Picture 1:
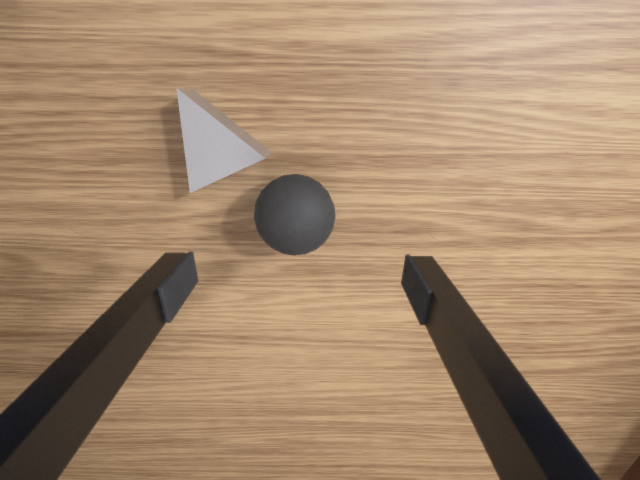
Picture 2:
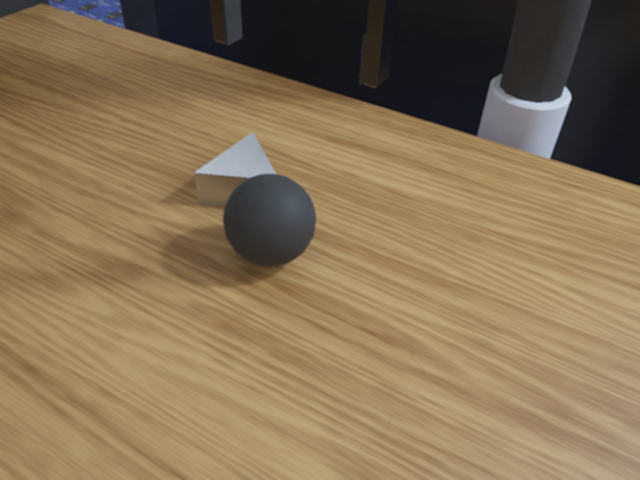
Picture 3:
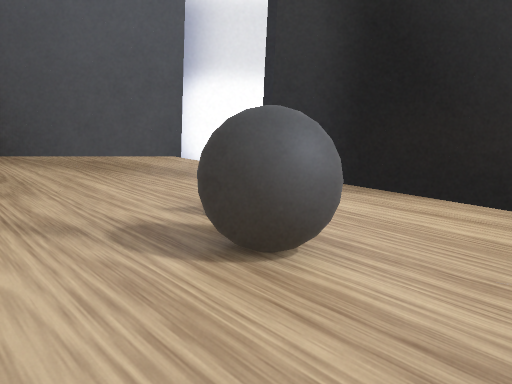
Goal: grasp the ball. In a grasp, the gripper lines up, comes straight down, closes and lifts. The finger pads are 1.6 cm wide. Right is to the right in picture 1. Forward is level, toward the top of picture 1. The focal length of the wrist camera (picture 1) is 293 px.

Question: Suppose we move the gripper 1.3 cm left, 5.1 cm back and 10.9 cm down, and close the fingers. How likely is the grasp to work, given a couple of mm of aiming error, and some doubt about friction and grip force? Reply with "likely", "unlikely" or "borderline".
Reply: unlikely

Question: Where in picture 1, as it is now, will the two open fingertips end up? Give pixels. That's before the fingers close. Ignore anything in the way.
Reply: (238, 254) and (348, 255)

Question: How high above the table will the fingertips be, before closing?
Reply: 5.0 cm
